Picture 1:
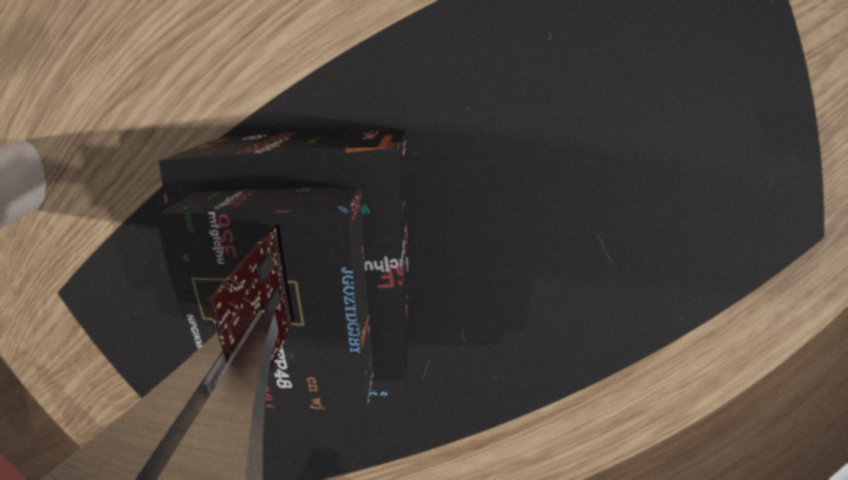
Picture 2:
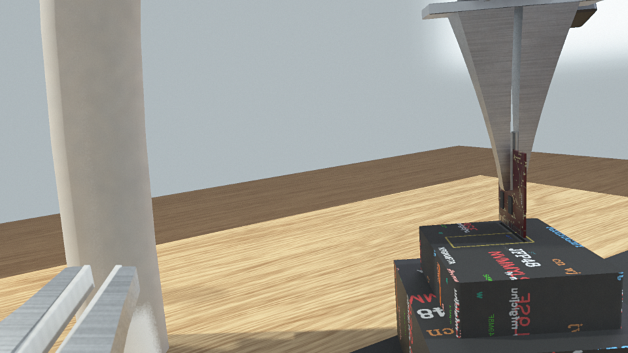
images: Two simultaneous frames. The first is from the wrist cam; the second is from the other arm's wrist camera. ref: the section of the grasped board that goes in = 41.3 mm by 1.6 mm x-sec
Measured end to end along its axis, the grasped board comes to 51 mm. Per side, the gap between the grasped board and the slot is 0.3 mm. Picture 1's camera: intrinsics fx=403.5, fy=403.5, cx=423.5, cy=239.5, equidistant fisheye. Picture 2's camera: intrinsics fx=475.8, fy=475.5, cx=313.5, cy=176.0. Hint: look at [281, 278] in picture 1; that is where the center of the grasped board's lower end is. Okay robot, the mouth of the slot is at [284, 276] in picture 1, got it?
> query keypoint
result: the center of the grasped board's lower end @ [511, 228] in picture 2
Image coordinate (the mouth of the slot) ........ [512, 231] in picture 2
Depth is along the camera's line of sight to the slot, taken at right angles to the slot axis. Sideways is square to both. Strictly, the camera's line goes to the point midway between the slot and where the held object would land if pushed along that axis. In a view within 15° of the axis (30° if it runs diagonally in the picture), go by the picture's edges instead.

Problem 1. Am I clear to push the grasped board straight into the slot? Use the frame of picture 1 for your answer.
Yes. It's lined up and straight, so guide it straight in.
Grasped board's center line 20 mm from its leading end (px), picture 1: [264, 306]
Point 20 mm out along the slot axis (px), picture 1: [266, 303]
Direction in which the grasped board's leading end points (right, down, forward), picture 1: [0.00, -0.39, 0.92]
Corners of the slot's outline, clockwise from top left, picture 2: [498, 222], [501, 222], [527, 241], [523, 242]
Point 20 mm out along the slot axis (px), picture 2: [511, 201]
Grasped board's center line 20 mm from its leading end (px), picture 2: [511, 197]
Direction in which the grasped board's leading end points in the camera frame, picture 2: [0.08, 0.98, 0.18]
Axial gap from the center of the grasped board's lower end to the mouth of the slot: 2.3 mm
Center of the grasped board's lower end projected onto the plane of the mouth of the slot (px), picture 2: [511, 231]
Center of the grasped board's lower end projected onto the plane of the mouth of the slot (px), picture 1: [283, 276]
